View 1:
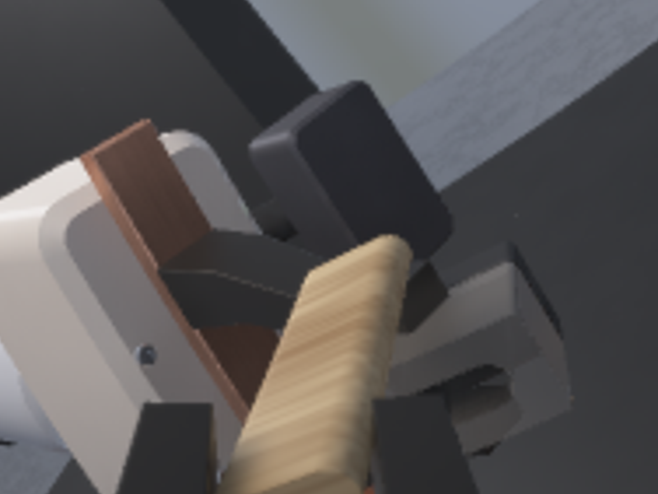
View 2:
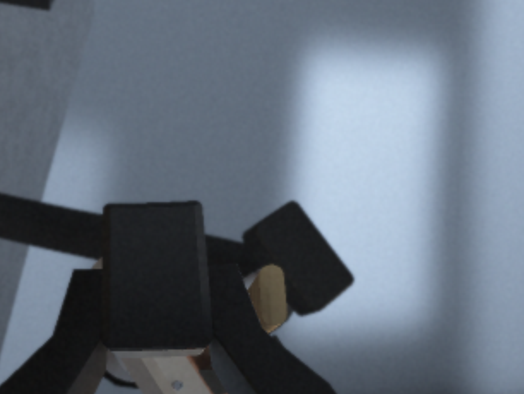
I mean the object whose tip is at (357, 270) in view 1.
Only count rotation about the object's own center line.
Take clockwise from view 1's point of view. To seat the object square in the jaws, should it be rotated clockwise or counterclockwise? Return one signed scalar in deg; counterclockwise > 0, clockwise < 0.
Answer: -30

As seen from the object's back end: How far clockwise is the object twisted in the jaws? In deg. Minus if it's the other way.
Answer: -30

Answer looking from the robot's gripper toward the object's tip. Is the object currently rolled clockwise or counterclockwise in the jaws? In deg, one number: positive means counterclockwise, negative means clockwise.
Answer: +30

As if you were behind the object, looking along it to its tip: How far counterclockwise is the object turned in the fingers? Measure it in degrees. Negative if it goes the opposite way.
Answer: +30
